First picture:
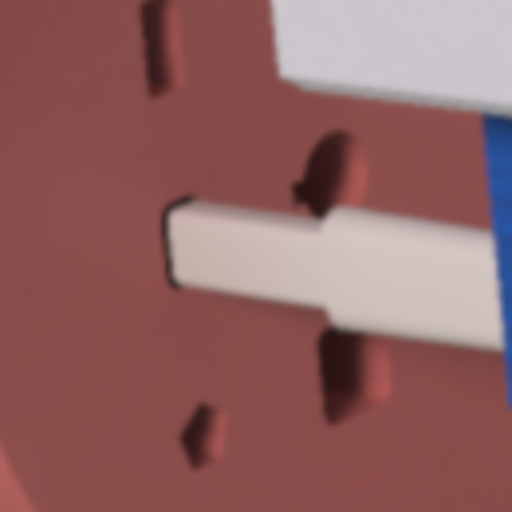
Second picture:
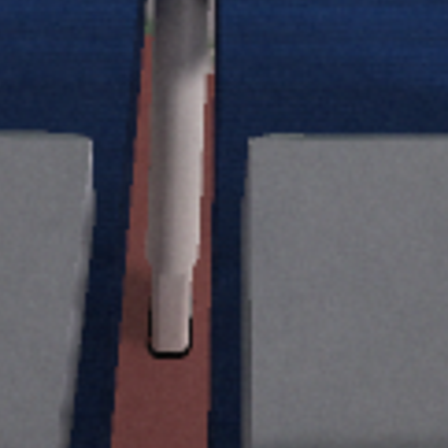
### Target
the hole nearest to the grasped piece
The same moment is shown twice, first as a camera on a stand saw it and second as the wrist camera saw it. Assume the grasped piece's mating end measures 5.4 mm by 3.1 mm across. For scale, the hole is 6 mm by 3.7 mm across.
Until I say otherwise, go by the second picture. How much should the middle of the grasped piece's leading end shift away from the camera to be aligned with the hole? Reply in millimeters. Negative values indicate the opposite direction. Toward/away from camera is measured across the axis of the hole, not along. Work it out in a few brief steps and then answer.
The second picture: tip at [170, 321], hole at [170, 323]
The first picture: tip at [186, 242], hole at [183, 242]
Let g be the gap along the axis, d the offset away from the second picture's camera, and s the offset to the right in the second picture
s ≈ 0.0 mm
In the second picture it looks 0.1 mm out along the axis: 0.47 g + 0.88 d = 0.1
In the first picture it looks 0.2 mm out along the axis: 0.73 g + 0.27 d - 0.62 s = 0.2
Solving: g = 0.3 mm, d = 0.0 mm
So: 0.0
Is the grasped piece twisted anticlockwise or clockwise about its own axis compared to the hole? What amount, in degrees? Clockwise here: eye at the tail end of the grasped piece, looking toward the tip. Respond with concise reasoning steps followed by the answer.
Across its tip, its midline runs from [152, 321] to [189, 321]
Matched to the hole, that would run from [152, 321] to [189, 321]
So it's rolled about 0°
So: 0 deg
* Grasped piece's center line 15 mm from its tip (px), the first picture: [354, 269]
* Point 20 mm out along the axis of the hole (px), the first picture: [409, 277]
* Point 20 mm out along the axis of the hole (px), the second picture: [175, 182]
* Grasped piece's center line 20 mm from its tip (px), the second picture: [175, 179]
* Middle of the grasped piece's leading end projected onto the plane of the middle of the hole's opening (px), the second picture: [170, 323]
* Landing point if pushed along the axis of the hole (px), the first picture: [183, 242]
